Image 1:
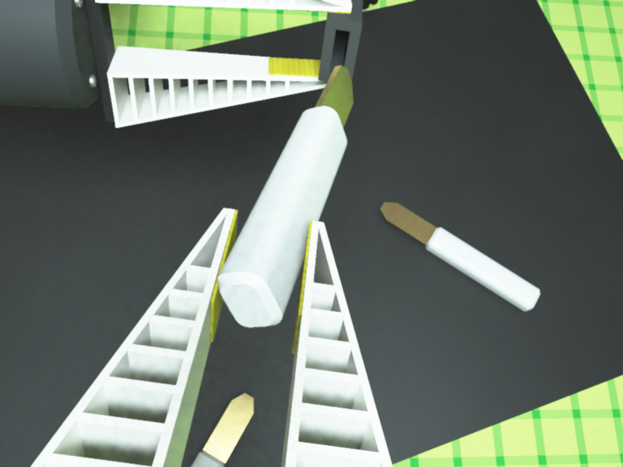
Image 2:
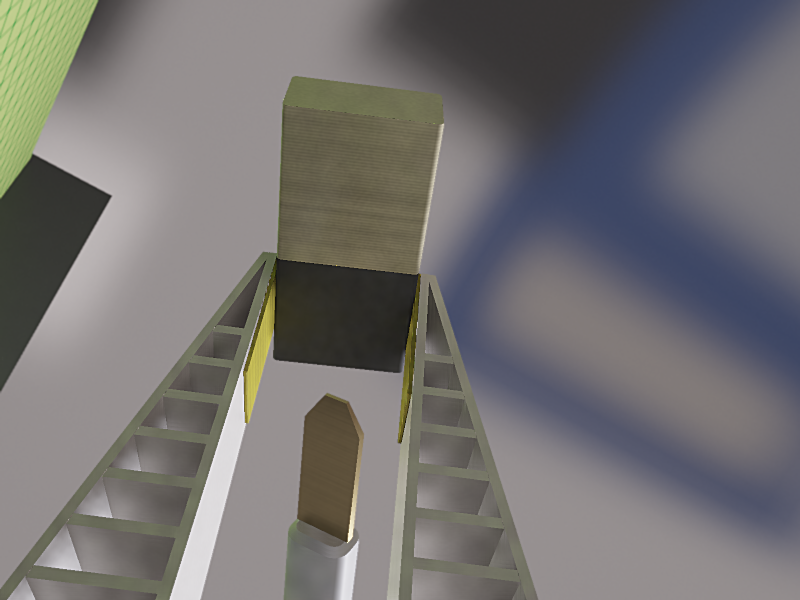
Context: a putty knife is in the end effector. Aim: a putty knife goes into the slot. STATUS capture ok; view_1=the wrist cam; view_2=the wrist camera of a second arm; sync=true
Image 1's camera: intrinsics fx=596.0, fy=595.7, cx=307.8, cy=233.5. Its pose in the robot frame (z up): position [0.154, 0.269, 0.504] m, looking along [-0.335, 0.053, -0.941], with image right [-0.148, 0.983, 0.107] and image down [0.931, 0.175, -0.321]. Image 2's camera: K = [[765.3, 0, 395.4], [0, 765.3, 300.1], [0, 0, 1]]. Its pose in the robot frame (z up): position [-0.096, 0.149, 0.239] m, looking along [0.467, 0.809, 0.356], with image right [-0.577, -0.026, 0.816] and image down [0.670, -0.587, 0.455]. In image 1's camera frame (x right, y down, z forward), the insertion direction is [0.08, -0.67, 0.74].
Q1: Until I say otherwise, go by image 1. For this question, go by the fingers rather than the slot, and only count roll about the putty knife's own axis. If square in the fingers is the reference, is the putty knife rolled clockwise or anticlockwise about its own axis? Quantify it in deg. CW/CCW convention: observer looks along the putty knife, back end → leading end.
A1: 27.4 deg anticlockwise
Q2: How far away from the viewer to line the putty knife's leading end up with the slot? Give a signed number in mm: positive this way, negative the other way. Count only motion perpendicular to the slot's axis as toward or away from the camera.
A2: 0.0
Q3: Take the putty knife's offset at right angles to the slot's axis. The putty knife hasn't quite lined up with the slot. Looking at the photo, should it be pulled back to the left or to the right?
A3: It should be pulled back to the left.
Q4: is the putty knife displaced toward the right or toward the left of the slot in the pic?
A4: toward the right
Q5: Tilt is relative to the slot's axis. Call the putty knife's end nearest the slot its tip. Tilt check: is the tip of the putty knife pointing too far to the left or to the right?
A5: right
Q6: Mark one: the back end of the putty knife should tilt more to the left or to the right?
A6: right
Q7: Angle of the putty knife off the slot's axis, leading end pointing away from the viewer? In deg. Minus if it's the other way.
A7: 1.4
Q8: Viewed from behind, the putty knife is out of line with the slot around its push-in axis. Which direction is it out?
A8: Counterclockwise
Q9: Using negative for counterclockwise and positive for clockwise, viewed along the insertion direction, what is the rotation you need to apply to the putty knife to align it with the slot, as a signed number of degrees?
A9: +27.5°
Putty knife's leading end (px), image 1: (348, 76)
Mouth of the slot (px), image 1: (339, 52)
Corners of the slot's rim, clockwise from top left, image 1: (335, 29), (350, 31), (342, 74), (329, 72)
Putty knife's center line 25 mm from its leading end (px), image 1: (335, 105)
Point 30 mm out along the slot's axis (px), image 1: (336, 87)
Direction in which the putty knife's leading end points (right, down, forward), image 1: [0.24, -0.63, 0.74]
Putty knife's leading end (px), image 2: (336, 398)
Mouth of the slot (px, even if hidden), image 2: (340, 345)
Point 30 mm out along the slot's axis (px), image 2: (330, 439)
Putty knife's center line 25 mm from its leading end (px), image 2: (328, 479)
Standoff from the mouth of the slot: 20.1 mm
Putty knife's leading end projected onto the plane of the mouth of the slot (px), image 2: (343, 333)
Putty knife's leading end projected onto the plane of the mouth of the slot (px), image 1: (349, 53)
